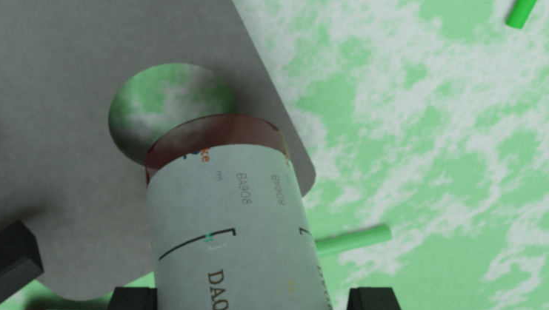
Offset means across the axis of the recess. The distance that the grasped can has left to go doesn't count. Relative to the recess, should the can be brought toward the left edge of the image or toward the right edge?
It should be brought toward the left edge.
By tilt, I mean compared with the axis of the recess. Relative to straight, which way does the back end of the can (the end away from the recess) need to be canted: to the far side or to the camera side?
Camera side
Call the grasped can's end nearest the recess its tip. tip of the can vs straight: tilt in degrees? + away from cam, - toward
-20°
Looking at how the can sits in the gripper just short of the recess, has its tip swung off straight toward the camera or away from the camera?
Its tip has swung 20° toward the camera.
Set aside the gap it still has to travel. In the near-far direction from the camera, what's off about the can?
It's too near the camera.
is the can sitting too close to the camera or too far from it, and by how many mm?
too close to the camera, 4.4 mm
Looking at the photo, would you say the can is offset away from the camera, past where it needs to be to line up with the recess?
No
